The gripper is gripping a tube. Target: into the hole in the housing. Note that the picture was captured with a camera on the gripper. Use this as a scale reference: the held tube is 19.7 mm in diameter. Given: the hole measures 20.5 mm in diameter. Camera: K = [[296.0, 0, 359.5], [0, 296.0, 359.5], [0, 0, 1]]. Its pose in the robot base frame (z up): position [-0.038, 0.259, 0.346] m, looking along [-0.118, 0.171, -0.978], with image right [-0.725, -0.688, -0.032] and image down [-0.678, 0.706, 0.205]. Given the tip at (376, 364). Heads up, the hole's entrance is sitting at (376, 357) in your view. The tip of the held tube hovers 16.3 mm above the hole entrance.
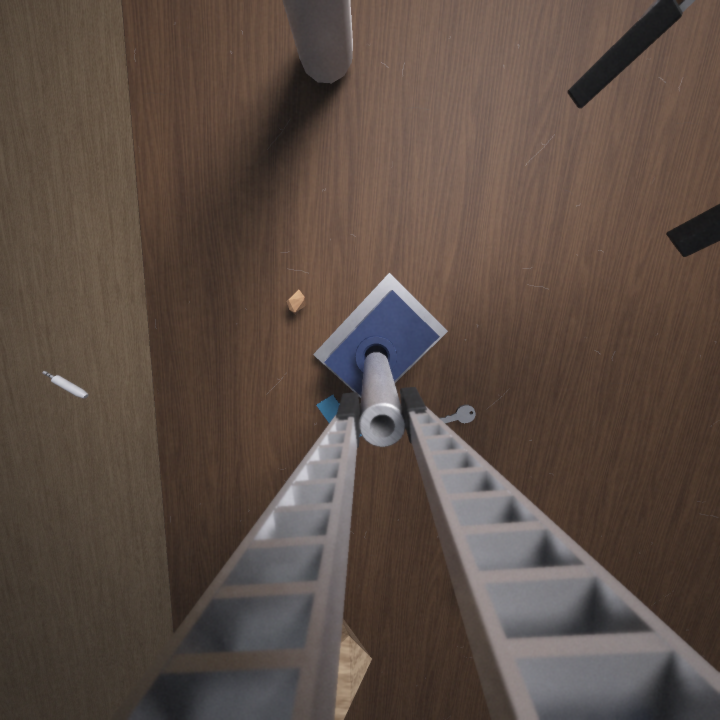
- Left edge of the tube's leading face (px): (364, 364)
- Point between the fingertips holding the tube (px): (380, 404)
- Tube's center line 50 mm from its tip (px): (377, 381)
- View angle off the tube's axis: 13 degrees

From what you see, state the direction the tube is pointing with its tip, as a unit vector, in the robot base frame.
[0.00, 0.00, -1.00]

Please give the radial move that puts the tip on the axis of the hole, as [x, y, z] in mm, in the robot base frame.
[1.5, -1.9, 0.0]

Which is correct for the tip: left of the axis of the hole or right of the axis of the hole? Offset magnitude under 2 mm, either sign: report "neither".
neither

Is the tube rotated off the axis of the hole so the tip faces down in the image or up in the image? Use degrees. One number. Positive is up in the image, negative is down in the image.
0

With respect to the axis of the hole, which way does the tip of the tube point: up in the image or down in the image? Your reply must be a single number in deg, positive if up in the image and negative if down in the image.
0

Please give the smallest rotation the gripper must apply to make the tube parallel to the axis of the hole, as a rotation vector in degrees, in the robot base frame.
[0, 0, 0]
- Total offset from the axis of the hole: 2.4 mm
